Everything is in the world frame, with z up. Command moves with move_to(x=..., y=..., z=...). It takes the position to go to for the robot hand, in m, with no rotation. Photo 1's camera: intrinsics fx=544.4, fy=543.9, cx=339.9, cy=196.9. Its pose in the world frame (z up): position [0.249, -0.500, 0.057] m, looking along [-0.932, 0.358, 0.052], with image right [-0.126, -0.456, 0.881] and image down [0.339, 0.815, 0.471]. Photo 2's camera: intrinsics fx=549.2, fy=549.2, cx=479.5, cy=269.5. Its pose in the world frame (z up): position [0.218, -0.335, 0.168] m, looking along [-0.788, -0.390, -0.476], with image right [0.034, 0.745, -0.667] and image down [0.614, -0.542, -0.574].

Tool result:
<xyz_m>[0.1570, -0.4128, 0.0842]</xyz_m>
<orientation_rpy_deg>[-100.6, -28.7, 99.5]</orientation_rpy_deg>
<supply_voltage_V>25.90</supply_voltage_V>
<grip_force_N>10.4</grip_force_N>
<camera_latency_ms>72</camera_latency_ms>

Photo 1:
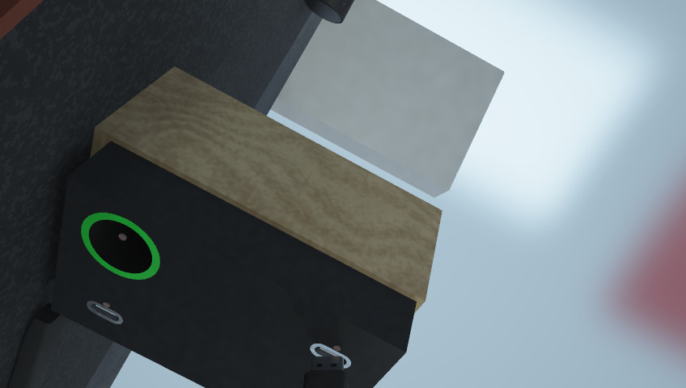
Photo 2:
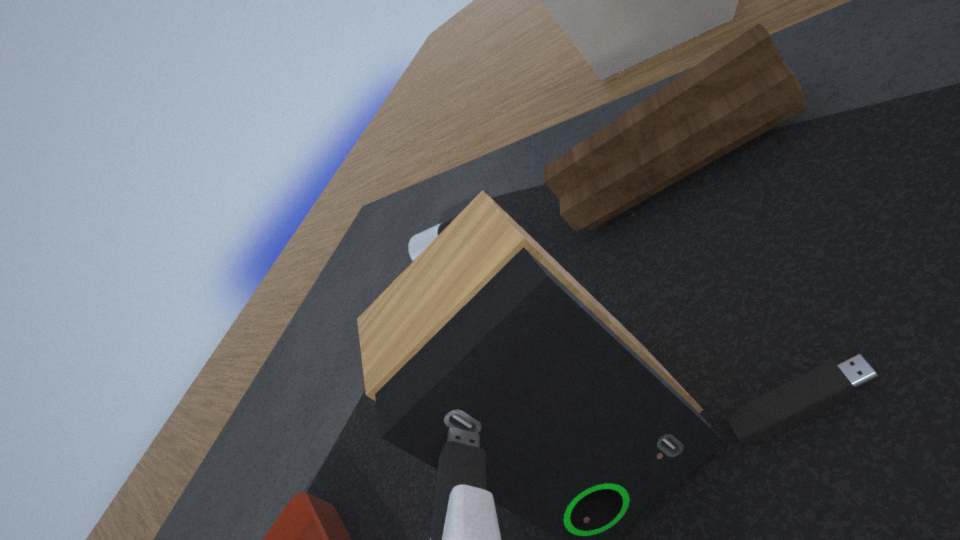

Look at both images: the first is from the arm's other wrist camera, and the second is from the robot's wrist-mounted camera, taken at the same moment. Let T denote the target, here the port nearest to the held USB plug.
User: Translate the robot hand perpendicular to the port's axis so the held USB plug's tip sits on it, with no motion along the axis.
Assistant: move_to(x=0.1567, y=-0.4118, z=0.0849)

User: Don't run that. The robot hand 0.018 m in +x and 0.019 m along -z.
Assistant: move_to(x=0.1750, y=-0.4128, z=0.0652)
